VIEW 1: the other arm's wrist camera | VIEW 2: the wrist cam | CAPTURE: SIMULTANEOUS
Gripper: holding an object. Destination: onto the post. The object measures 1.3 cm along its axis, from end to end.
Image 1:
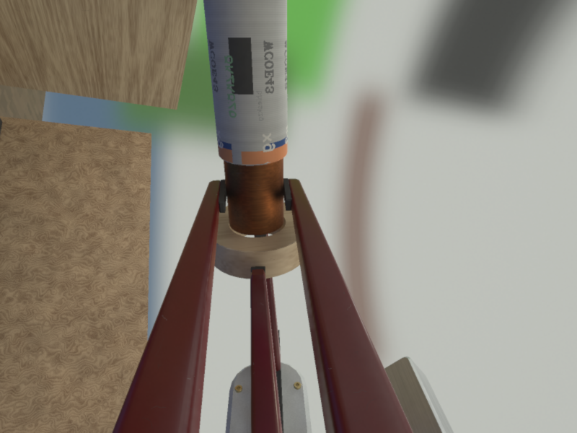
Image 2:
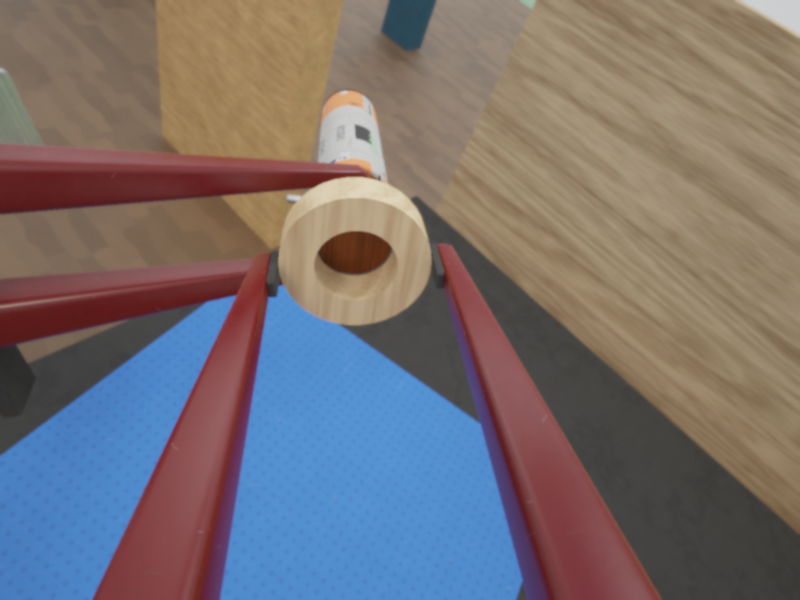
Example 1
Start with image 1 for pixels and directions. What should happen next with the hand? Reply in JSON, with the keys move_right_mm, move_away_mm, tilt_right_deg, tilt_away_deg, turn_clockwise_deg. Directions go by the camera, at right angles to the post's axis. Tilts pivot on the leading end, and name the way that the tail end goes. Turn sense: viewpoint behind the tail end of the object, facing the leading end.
{"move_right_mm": -0.4, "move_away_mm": 0.0, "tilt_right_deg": 0, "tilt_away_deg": 0, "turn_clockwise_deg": 0}
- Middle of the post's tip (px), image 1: [256, 221]
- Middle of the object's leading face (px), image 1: [257, 222]
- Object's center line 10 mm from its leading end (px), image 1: [258, 241]
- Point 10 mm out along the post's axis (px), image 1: [257, 240]
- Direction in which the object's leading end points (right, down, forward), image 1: [0.00, -0.87, -0.49]
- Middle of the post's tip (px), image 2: [355, 243]
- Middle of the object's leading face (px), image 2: [355, 243]
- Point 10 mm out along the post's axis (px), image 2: [355, 261]
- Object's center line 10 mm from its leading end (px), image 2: [355, 261]
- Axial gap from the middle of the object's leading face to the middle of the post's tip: 0.6 mm
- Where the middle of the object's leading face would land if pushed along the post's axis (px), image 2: [354, 242]
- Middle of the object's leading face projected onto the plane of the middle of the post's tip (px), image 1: [257, 221]

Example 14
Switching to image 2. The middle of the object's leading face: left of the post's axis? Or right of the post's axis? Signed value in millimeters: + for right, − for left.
0.0
